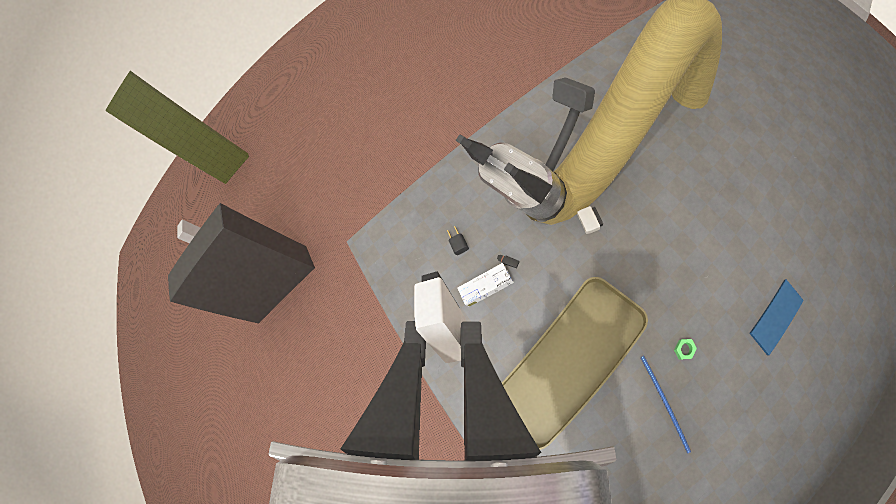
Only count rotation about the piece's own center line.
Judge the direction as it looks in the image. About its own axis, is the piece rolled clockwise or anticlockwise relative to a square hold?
anticlockwise
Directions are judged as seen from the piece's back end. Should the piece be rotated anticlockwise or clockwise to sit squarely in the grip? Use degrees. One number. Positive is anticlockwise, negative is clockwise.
-19.9
